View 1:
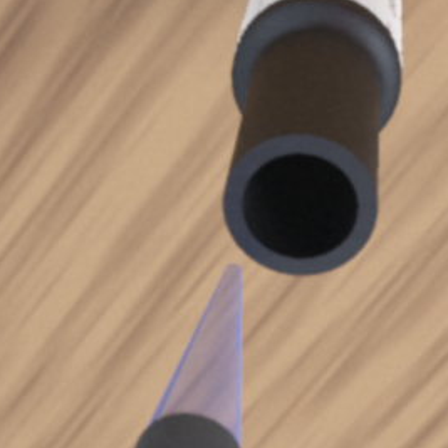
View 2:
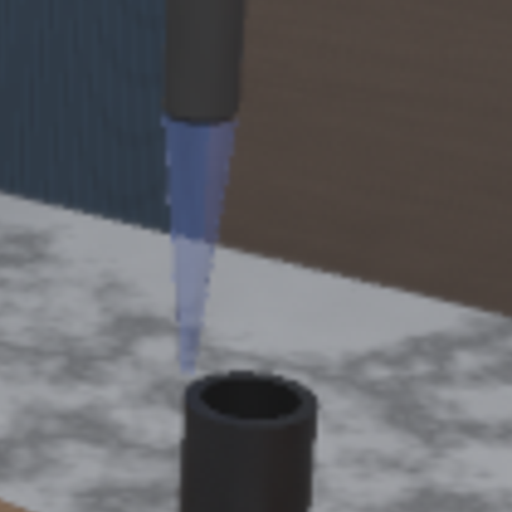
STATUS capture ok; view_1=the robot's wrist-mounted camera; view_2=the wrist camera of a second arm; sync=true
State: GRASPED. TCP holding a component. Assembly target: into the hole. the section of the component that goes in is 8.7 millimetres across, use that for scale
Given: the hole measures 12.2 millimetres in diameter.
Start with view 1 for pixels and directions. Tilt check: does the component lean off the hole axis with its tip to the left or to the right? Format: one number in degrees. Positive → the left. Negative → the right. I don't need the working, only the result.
-1
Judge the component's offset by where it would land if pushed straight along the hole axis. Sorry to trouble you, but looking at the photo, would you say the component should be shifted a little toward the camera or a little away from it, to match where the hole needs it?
toward
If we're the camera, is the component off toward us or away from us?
away from us
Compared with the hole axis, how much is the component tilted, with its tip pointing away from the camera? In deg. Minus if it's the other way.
0
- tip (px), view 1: (233, 270)
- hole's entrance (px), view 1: (300, 206)
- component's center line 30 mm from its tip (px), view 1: (194, 432)
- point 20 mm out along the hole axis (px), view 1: (288, 301)
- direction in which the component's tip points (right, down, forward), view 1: [0.05, -0.35, 0.94]
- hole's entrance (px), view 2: (250, 398)
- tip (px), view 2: (186, 371)
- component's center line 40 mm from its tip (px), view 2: (203, 59)
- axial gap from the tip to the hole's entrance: 0.2 mm
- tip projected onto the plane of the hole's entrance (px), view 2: (186, 372)
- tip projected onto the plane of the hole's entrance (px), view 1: (233, 269)
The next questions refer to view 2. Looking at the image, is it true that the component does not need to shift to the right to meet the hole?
No
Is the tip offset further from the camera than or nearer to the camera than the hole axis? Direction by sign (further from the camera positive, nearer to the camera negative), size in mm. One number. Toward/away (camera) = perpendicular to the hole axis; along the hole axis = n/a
6.5
